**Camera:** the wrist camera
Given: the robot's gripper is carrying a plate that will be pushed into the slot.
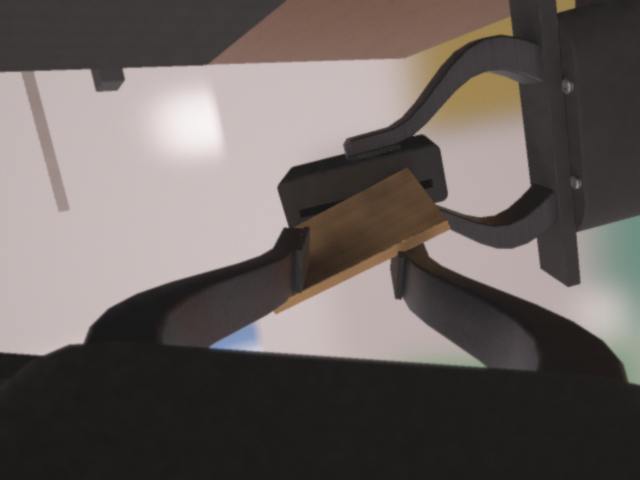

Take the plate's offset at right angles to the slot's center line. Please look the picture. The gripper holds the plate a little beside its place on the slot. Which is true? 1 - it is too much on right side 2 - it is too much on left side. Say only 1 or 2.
2
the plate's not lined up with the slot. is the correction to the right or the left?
to the right
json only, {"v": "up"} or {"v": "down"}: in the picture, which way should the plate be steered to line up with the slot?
{"v": "up"}
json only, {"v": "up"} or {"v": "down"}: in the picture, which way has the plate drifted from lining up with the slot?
{"v": "down"}
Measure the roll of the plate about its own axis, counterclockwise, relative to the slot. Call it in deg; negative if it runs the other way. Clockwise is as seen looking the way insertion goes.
14
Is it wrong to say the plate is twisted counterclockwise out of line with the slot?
No
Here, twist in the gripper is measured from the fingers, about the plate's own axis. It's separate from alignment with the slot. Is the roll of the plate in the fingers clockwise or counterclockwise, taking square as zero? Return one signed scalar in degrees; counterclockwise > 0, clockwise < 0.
31
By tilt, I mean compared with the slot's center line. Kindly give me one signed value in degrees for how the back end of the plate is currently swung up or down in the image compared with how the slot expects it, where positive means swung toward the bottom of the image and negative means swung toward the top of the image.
+2°
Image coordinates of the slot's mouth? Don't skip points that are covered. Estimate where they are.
(364, 198)
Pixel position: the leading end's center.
(347, 203)
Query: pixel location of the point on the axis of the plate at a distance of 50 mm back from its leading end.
(355, 261)
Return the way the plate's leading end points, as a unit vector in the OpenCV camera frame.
[0.02, -0.37, 0.93]
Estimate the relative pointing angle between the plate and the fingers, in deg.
5°
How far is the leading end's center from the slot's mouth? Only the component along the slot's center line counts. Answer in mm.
Can't tell exactly when looking along the axis: about 0 to 13 mm. A side view would settle it.
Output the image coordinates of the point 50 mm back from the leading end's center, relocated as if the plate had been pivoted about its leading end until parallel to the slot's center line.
(343, 254)
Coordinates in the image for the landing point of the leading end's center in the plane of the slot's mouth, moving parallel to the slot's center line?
(347, 202)
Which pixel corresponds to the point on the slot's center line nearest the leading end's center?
(364, 199)
